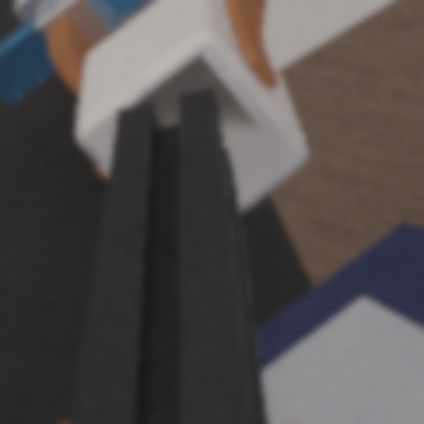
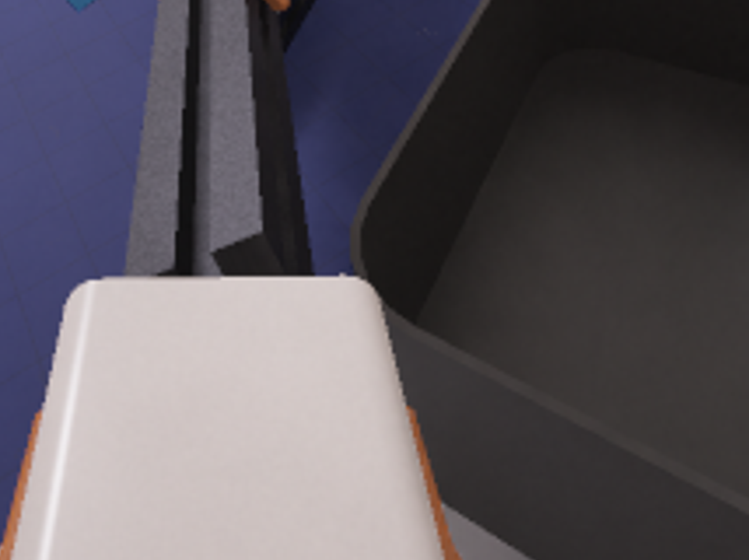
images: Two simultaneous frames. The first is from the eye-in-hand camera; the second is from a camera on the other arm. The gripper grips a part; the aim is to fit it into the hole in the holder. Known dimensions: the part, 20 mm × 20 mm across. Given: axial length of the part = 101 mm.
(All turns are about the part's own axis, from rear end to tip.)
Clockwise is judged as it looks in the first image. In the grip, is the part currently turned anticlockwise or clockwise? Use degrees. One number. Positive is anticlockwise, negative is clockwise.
13.5
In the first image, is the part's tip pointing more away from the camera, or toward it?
Away
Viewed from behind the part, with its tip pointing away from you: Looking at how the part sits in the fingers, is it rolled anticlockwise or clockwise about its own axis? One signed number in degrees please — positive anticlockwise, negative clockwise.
13.5
